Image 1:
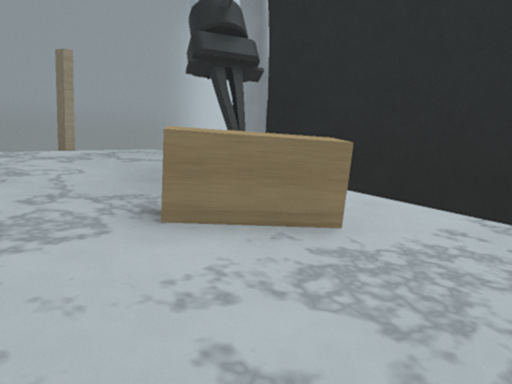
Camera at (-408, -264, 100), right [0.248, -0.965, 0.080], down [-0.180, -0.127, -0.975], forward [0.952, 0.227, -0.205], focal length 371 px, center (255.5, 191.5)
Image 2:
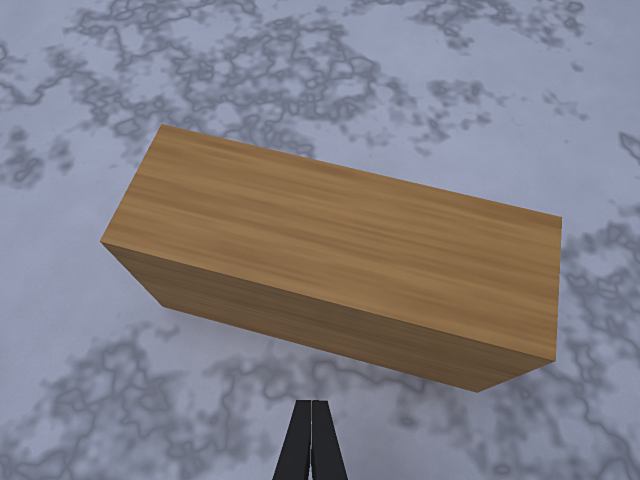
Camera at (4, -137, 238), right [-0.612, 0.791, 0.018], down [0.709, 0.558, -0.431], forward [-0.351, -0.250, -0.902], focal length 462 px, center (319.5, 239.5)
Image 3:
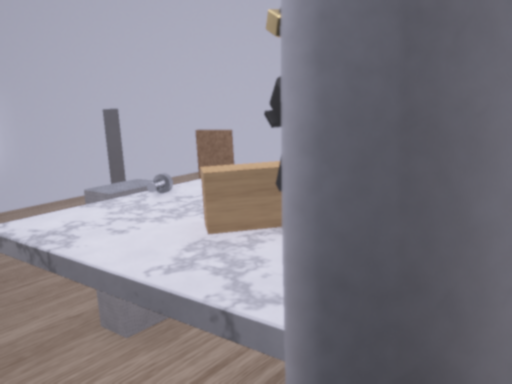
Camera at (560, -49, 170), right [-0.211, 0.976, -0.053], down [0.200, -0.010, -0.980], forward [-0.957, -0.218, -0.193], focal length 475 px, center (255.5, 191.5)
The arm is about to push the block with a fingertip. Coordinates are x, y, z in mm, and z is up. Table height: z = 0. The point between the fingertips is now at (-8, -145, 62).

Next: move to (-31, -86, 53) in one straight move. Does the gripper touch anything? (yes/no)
no

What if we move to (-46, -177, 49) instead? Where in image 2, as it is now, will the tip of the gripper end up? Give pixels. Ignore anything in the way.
(309, 296)

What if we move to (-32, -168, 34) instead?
(306, 341)

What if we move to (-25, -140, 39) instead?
(349, 394)

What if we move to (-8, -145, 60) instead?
(312, 417)

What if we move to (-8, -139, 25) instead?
(322, 432)

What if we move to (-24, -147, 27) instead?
(332, 388)

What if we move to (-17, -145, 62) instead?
(327, 394)
